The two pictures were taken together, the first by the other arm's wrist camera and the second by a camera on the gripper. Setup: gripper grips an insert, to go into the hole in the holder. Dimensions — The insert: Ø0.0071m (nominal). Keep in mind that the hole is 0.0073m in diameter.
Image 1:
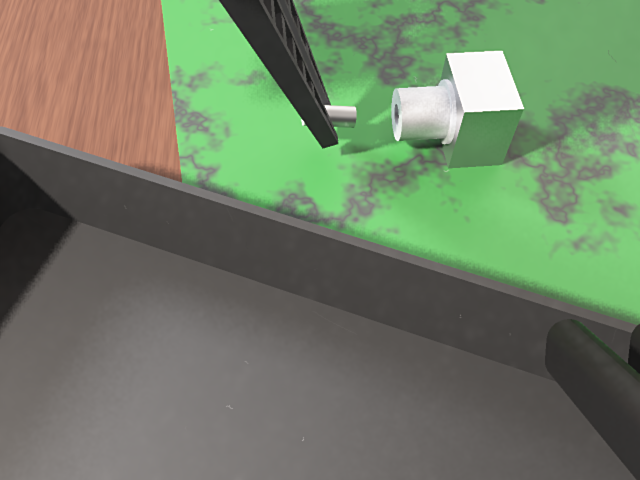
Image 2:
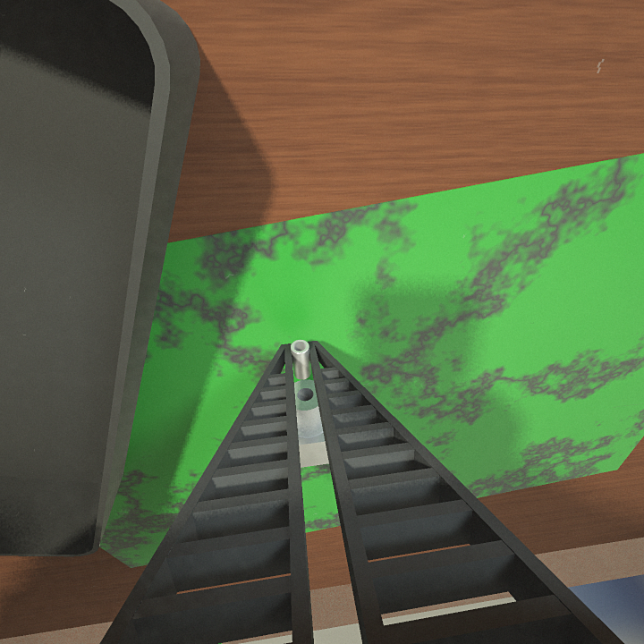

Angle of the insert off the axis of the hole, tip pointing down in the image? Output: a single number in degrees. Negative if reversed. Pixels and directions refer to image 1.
5

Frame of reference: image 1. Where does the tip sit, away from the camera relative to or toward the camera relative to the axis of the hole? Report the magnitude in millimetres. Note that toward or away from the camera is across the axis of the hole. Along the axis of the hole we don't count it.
Toward, 0.6 mm

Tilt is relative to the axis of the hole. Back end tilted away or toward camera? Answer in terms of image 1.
toward

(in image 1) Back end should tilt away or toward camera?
away

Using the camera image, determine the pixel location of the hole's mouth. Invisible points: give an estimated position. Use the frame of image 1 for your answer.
(396, 114)

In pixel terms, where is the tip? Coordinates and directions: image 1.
(353, 117)

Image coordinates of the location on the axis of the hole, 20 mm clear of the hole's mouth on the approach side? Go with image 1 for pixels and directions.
(337, 118)

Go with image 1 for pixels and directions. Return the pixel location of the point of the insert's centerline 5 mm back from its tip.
(339, 116)

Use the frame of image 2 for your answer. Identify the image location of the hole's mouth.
(305, 394)

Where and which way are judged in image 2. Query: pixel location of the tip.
(302, 372)

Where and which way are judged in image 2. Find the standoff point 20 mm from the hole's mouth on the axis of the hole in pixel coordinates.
(302, 362)

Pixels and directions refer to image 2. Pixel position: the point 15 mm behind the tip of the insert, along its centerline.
(300, 349)

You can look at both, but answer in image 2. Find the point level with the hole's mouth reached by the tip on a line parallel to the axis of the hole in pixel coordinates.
(304, 395)

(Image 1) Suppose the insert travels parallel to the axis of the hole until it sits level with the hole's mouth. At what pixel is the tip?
(396, 114)
